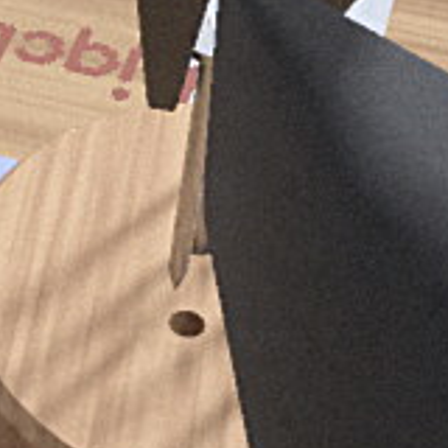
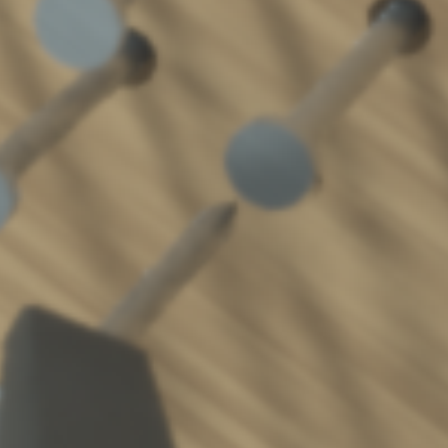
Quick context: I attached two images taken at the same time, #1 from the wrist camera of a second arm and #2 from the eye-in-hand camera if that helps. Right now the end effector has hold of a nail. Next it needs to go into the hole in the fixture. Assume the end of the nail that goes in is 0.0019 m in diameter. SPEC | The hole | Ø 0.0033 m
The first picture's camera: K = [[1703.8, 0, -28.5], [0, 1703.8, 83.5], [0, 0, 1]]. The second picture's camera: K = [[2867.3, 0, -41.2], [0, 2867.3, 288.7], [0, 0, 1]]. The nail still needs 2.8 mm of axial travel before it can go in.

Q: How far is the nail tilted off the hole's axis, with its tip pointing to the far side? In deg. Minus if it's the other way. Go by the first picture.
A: 0.4
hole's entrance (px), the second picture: x=290, y=177
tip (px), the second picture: x=235, y=202
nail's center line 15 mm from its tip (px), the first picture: x=193, y=169
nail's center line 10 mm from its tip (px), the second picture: x=167, y=277
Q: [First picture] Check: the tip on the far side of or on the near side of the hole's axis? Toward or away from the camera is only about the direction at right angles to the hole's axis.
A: far side
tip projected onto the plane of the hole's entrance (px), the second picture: x=253, y=182
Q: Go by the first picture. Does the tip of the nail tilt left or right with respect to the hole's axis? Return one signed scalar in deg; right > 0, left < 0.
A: -1.4
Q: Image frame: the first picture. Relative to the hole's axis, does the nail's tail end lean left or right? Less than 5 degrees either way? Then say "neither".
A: neither
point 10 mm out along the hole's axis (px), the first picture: x=196, y=247
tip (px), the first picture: x=175, y=289
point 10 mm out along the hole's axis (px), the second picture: x=223, y=252
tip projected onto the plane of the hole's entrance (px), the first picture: x=172, y=310
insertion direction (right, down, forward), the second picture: [0.42, -0.39, 0.82]
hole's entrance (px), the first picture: x=186, y=324
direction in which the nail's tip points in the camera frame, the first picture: [-0.03, 0.75, 0.66]
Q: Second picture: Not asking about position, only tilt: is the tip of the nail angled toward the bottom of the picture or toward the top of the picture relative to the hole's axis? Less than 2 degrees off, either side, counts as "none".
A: none
